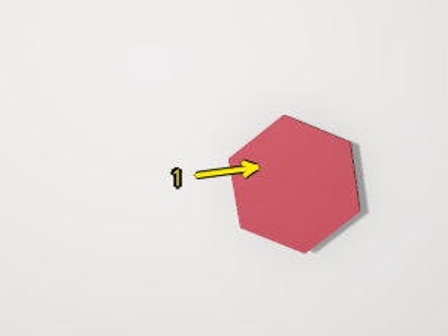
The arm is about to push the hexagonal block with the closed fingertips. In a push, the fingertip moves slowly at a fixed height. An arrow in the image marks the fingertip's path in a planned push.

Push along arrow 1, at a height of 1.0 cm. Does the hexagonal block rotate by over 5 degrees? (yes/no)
yes

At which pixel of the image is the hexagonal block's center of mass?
[296, 184]

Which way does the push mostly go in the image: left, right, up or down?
right

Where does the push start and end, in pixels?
From [197, 175] to [256, 167]
